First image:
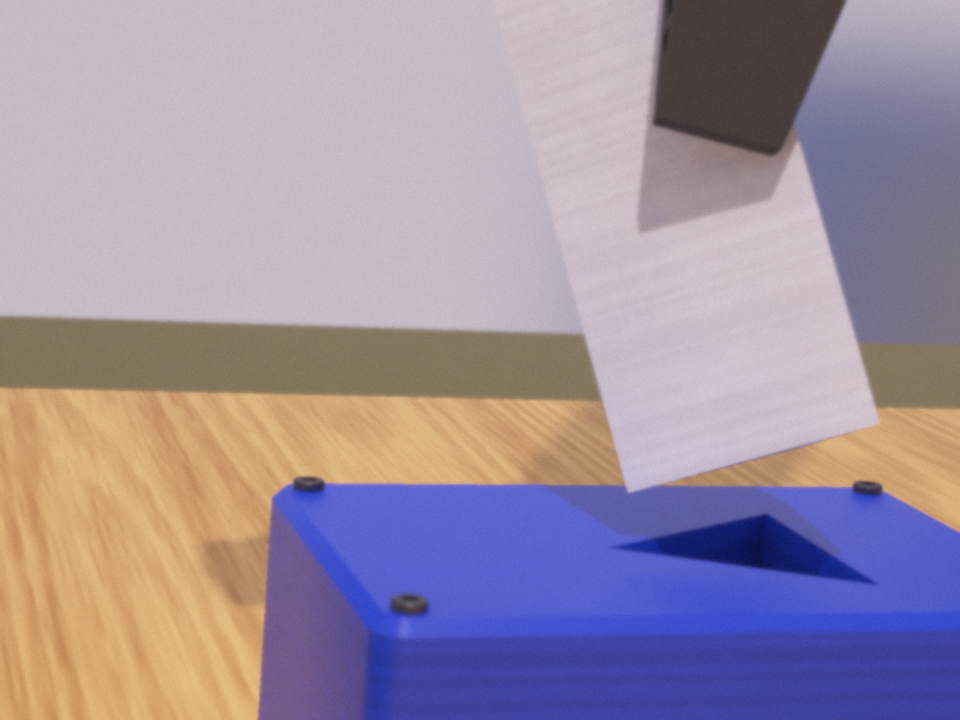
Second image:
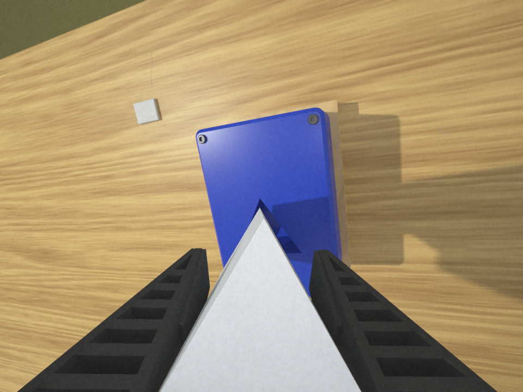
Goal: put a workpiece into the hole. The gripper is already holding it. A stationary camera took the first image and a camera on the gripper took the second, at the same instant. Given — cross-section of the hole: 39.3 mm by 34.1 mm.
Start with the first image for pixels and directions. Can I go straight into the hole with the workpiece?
No. Swing the workpiece's rear end 22° right and 13° to the near side, pivoting on its tip. Turn it 8° counterclockwise, as seen from its rear end. Move the workpiece 1 mm left and 1 mm to the near side. Then guide it straight in.
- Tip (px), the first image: (770, 454)
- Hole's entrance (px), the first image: (750, 547)
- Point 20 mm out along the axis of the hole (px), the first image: (764, 415)
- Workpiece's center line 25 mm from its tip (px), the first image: (724, 291)
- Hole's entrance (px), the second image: (266, 235)
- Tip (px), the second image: (259, 249)
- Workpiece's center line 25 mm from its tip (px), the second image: (259, 259)
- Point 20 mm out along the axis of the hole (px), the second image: (255, 251)
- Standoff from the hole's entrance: 14 mm
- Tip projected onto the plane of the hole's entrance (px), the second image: (266, 238)
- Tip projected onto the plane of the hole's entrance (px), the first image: (760, 547)
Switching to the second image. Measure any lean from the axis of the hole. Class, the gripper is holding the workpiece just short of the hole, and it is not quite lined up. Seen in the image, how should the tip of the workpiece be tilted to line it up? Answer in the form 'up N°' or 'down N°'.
up 17°
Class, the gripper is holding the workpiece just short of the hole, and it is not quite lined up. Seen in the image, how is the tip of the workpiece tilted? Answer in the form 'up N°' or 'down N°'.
down 17°
